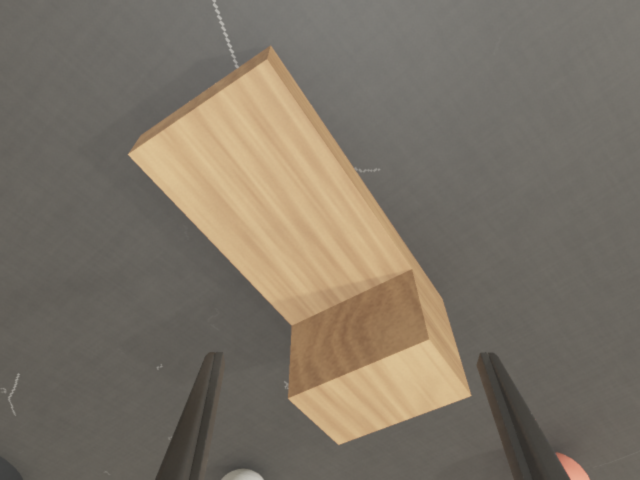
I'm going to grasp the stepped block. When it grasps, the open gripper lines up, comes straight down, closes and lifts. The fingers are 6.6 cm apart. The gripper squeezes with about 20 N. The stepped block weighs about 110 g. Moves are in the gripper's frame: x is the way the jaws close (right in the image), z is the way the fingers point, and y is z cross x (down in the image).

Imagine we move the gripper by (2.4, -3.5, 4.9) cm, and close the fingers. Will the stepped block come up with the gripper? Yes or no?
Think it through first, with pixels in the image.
Open fingertips: (316, 152) and (535, 153)
Their height above the table: 2.7 cm
Way in: clear.
Between the pads: nothing. They close 1.3 cm short of it.
Answer: No

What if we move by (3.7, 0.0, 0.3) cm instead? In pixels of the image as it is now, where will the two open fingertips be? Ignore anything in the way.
(365, 349) and (612, 349)

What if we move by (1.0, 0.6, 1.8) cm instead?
(269, 324) and (492, 325)
